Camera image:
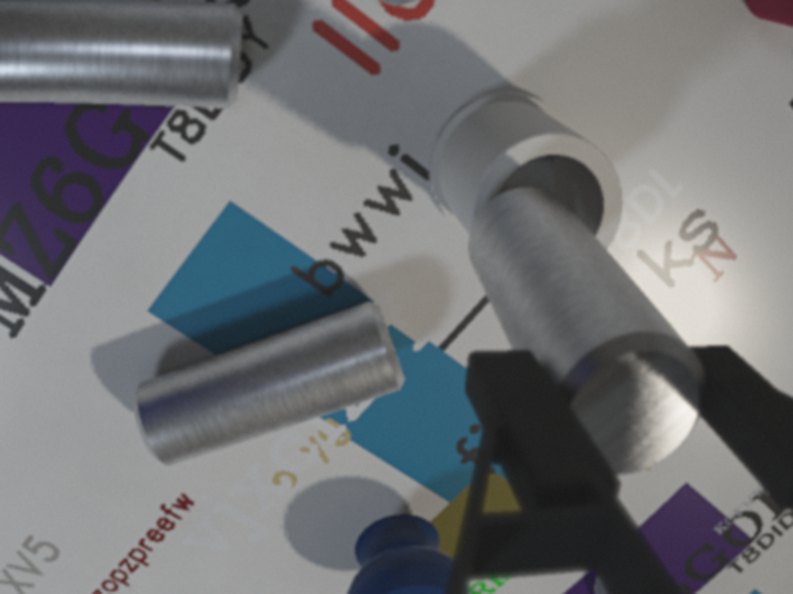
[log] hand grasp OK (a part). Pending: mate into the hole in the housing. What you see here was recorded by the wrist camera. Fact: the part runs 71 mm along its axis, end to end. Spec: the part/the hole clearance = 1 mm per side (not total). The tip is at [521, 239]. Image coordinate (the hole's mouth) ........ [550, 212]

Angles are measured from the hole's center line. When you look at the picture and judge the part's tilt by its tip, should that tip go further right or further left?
The tip should go further left.
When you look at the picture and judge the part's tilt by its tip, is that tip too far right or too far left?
The tip is too far right.
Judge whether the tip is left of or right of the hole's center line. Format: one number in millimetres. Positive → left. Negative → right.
7.7
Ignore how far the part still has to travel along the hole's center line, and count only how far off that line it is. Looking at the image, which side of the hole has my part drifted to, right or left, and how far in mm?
Left, 7.7 mm
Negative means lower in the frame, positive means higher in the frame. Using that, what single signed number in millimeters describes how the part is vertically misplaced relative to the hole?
-5.0 mm
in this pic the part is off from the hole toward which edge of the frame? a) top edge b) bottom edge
b
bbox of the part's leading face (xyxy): [475, 193, 566, 282]
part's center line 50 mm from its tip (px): [592, 346]
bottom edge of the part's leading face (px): [515, 282]
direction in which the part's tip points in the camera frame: [0.07, -0.45, 0.89]
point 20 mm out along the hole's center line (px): [582, 244]
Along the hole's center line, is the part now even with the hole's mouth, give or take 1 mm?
no
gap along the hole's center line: 4.7 mm
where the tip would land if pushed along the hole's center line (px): [515, 231]
